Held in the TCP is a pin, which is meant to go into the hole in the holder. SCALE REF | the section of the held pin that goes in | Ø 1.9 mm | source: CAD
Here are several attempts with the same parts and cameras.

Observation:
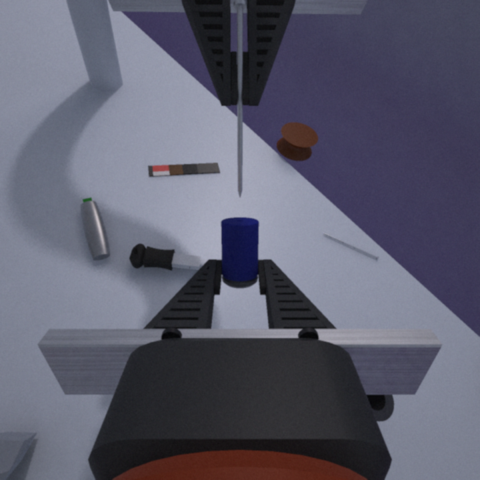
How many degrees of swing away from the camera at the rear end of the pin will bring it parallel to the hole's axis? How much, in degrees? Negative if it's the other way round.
0
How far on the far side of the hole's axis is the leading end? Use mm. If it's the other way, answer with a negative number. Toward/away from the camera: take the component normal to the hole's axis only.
0.0
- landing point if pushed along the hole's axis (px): (239,220)

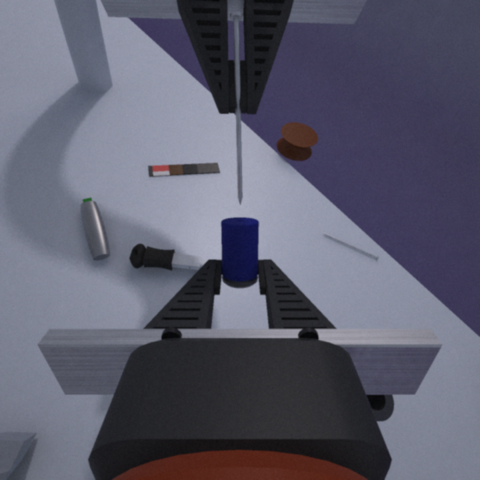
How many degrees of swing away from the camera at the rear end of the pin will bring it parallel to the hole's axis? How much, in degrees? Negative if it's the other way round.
-2
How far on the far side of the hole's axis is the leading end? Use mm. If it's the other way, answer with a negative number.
-1.3
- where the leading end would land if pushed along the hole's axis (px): (240,221)

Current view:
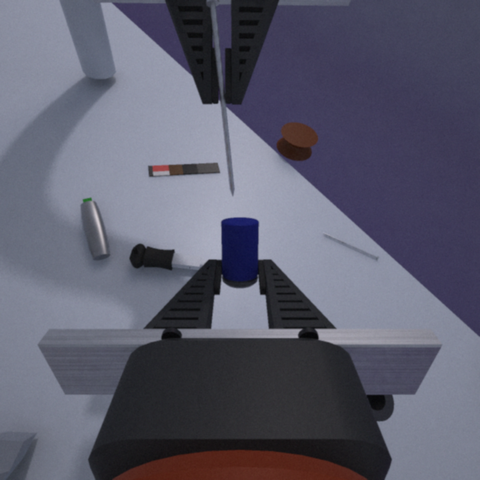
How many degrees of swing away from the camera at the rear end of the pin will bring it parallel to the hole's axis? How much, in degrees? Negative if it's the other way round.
1
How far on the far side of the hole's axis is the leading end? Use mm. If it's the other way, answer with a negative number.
0.1
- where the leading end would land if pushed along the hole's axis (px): (233,220)

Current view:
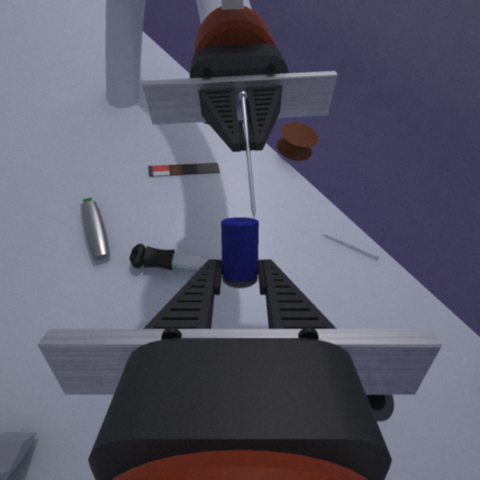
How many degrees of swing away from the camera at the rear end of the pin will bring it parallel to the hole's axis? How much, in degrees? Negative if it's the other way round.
-34
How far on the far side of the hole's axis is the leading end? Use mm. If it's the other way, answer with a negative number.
1.9
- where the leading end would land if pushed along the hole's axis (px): (254,219)

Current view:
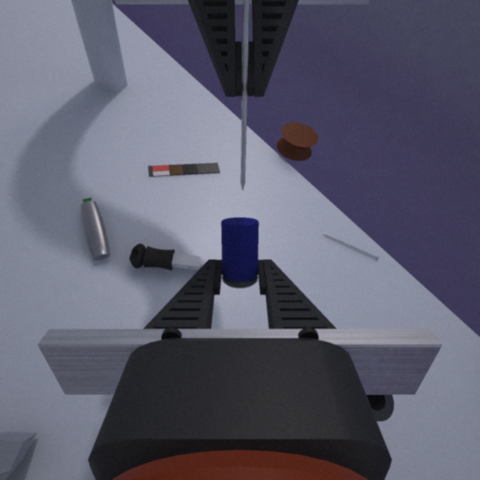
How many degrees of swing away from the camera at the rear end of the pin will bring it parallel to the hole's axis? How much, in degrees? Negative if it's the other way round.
3
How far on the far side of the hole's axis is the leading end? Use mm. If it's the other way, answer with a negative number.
0.0
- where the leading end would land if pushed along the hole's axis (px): (242,220)

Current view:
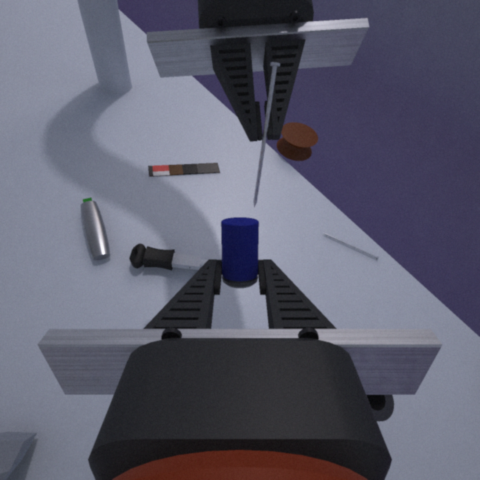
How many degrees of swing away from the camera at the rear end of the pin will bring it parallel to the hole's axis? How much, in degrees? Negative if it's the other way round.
9
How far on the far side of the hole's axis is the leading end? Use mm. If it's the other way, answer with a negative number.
33.7
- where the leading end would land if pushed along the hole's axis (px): (254,207)
